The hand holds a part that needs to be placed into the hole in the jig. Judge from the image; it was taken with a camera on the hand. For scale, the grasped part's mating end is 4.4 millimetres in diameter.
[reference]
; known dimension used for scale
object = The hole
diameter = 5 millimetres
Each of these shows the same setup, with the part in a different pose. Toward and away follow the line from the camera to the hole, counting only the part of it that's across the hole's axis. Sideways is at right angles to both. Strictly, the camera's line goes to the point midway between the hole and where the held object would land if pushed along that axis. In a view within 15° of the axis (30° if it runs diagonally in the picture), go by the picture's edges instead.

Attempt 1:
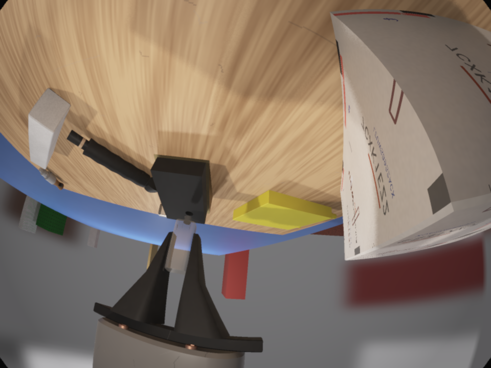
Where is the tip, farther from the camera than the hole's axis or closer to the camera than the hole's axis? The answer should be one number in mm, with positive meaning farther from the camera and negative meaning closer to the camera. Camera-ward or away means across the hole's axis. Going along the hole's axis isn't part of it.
0

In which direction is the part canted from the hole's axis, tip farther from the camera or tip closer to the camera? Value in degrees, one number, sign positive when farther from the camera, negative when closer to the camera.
0

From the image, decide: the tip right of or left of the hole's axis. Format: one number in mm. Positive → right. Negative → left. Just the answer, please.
0
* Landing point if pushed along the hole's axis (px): (189, 213)
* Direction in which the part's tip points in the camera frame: [0.04, -0.75, 0.66]
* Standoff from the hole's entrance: 3 mm

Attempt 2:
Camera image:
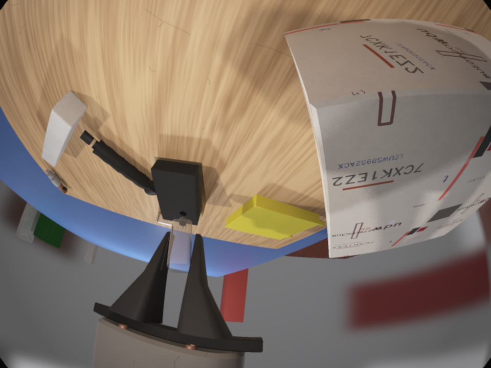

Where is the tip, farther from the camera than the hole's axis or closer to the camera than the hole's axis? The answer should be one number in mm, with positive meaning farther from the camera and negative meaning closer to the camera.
-6

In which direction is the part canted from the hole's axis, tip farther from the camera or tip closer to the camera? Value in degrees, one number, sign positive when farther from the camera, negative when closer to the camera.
7

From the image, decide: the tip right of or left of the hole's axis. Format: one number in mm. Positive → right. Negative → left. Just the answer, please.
1
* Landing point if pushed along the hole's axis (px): (186, 209)
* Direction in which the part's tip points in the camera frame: [-0.15, -0.61, 0.77]
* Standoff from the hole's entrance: 8 mm
